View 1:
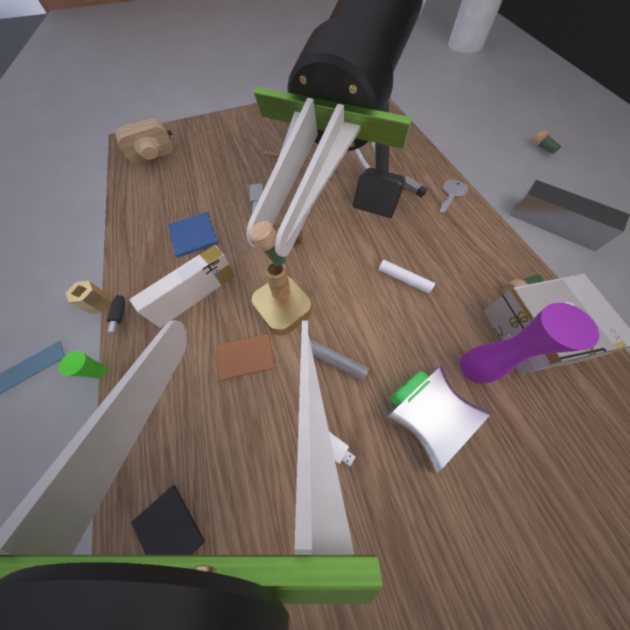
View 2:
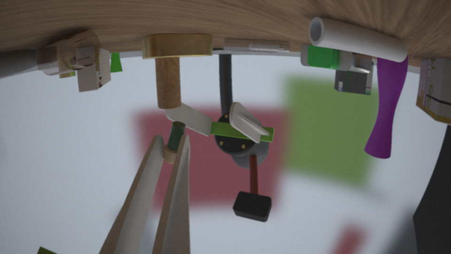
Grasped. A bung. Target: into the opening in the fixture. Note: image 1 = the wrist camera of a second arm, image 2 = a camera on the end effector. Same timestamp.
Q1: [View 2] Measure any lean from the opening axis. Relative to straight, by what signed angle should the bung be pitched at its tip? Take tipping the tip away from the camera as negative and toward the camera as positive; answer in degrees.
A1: -9°

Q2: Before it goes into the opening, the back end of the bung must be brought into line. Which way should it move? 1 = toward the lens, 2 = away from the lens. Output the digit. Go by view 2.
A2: 1

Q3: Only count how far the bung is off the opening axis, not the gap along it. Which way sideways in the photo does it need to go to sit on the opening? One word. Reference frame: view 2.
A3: left

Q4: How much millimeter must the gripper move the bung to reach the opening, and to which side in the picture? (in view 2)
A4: 6 mm to the left

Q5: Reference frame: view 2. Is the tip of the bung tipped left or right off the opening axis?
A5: right

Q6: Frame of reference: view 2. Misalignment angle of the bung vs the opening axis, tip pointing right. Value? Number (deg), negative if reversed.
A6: 14
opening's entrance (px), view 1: [275, 268]
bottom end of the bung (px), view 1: [279, 260]
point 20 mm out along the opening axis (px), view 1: [270, 251]
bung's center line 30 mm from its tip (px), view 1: [259, 229]
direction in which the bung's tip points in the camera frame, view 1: [0.31, 0.46, 0.83]
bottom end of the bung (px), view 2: [179, 124]
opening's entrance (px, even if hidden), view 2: [169, 106]
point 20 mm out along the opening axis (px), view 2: [171, 133]
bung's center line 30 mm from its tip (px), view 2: [172, 158]
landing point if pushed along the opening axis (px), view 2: [177, 106]
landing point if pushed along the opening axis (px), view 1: [282, 271]

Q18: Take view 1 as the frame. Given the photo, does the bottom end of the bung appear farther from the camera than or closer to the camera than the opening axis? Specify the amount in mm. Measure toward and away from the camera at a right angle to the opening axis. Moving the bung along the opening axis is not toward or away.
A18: closer, 4 mm

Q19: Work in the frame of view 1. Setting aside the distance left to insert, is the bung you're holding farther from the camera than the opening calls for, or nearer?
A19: Nearer
